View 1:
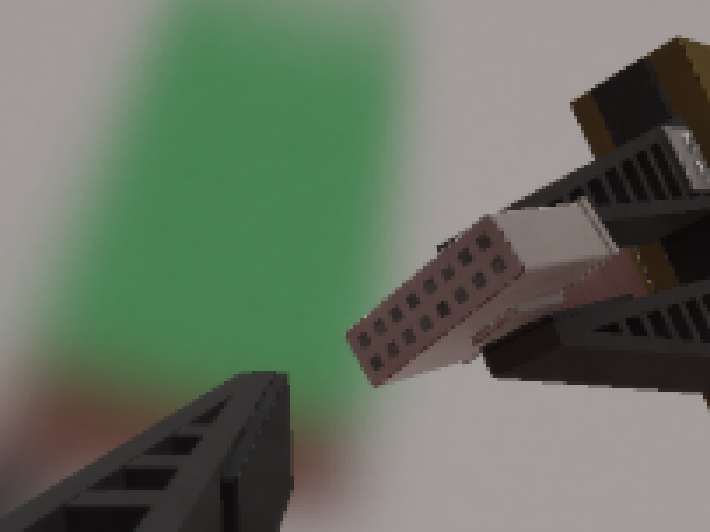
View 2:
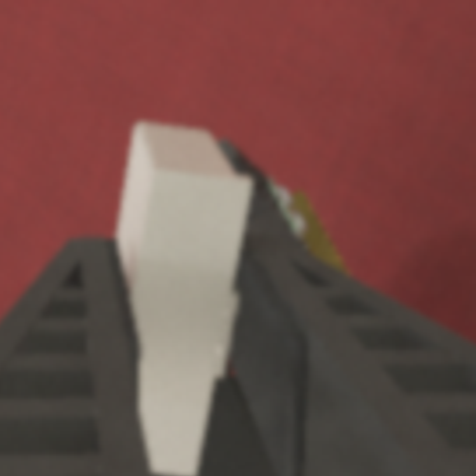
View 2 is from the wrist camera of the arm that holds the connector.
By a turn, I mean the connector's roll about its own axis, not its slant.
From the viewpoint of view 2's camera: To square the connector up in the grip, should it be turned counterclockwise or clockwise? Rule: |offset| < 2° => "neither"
counterclockwise
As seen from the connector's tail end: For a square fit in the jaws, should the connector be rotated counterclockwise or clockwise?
counterclockwise
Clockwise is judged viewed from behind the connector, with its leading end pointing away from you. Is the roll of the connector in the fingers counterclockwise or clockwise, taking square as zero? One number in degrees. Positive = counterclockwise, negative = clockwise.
-9
